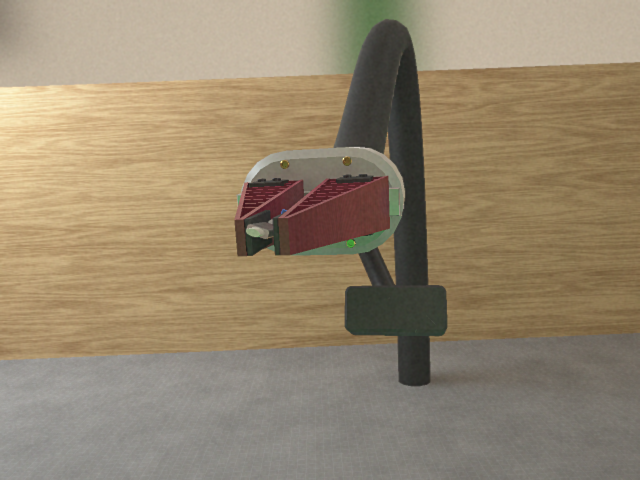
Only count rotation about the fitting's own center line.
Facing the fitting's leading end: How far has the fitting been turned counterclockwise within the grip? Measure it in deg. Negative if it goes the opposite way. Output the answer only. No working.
-19
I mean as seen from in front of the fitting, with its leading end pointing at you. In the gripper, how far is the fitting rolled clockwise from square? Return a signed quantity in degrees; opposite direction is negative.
19
